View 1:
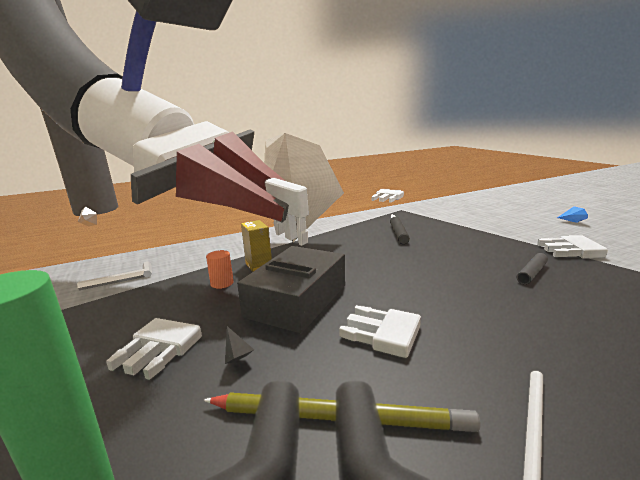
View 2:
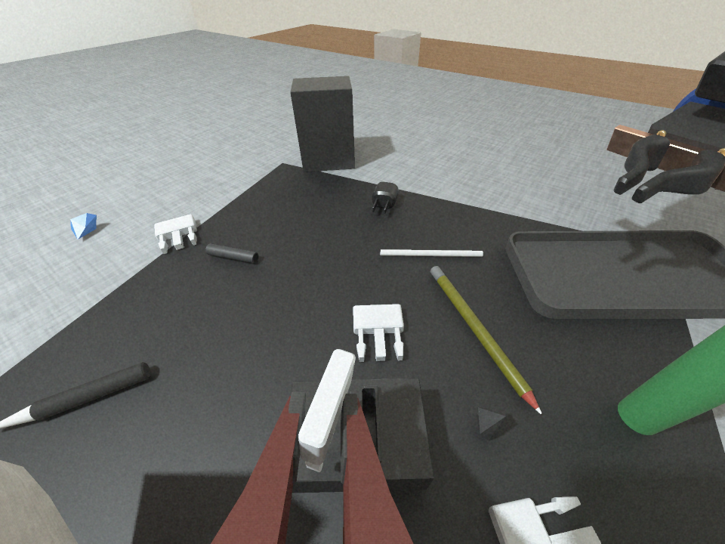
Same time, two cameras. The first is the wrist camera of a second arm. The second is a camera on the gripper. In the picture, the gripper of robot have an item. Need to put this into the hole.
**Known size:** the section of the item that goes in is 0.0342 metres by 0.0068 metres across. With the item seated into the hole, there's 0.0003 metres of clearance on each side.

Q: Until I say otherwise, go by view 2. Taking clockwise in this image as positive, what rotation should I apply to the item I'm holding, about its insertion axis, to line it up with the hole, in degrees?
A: -18°

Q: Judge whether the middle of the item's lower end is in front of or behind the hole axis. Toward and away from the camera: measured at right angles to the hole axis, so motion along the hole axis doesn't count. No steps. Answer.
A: in front

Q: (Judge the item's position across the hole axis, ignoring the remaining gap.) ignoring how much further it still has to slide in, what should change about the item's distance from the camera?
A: make it farther

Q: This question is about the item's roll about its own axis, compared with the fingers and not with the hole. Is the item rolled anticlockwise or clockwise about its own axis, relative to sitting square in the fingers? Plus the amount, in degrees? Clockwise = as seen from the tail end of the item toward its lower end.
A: clockwise, 18 degrees

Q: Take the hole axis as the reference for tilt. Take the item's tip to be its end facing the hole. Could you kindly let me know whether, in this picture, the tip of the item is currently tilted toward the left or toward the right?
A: The tip is tilted toward the left.

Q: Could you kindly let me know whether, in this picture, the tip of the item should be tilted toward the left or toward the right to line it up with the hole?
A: The tip should be tilted toward the right.
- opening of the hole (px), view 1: (290, 266)
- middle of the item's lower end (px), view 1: (291, 238)
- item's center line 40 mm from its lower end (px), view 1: (285, 190)
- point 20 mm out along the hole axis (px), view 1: (288, 241)
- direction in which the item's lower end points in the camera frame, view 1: [0.07, 0.88, 0.48]
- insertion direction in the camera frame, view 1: [0.04, 0.93, 0.35]
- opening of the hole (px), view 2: (369, 420)
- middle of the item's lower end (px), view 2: (325, 434)
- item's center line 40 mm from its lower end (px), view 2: (329, 397)
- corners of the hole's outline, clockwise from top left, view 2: (361, 388), (375, 388), (378, 457), (363, 457)
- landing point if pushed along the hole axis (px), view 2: (328, 443)
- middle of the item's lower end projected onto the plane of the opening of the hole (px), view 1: (292, 253)
